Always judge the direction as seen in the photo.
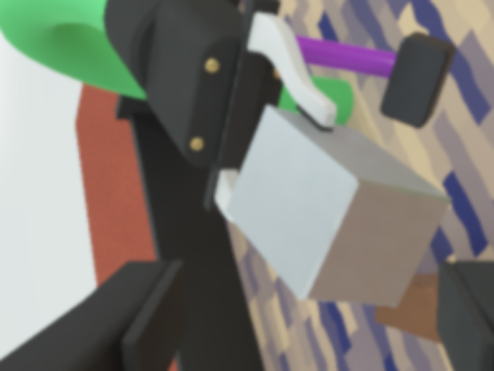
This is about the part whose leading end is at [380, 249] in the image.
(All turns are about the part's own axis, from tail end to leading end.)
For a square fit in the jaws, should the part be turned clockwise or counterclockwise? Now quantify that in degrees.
11° counterclockwise
